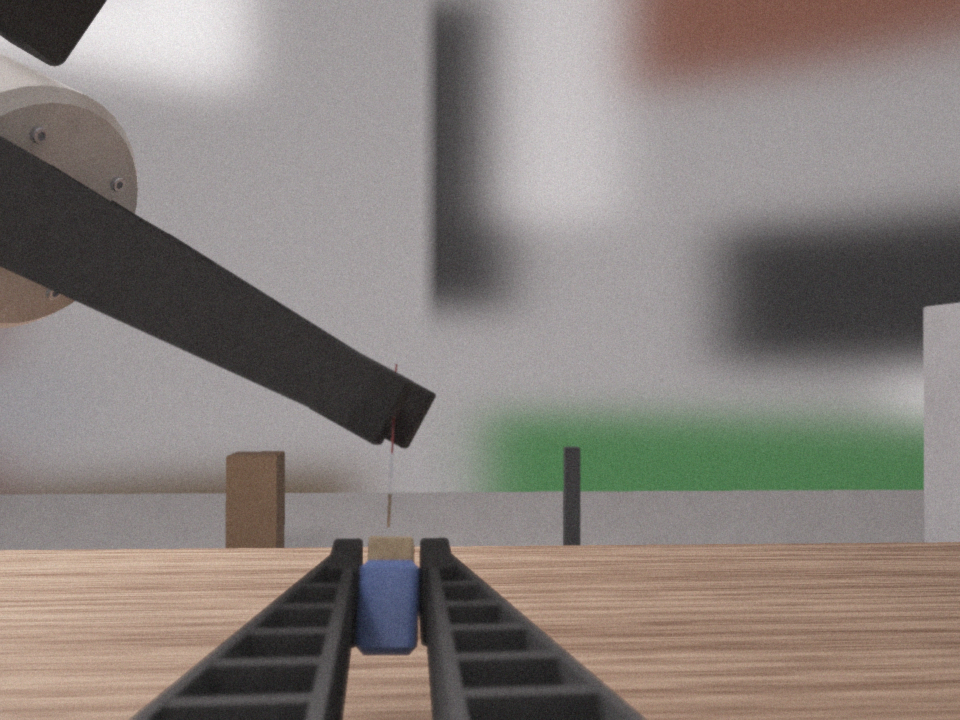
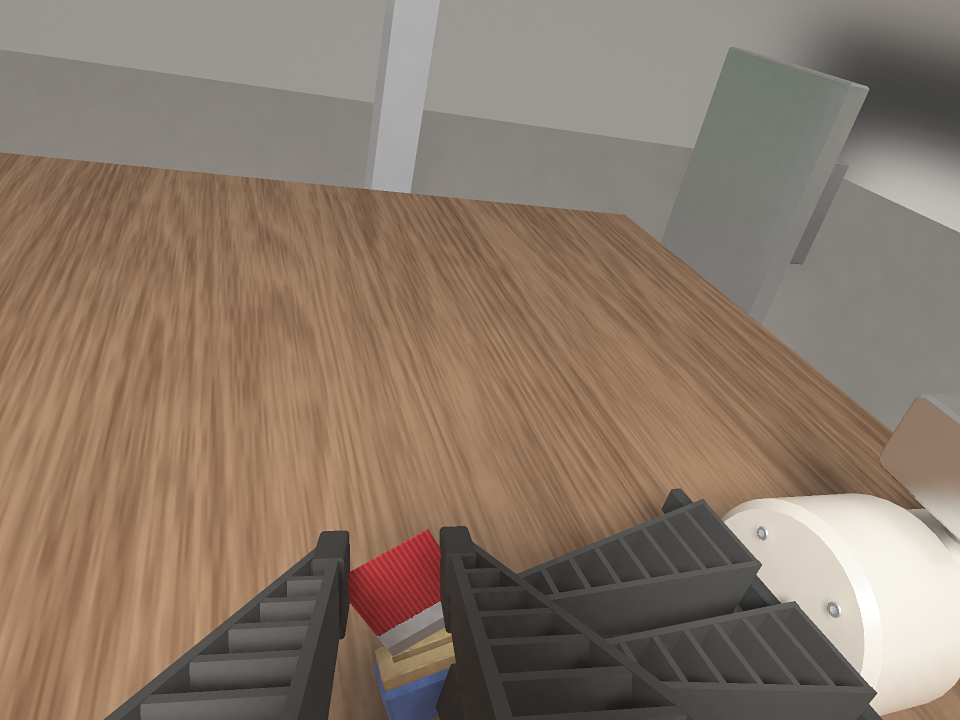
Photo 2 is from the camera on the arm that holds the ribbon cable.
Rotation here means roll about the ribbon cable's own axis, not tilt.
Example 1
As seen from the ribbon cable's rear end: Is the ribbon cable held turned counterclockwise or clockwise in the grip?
counterclockwise

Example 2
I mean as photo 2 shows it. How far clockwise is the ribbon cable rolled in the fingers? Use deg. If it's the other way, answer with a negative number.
-16
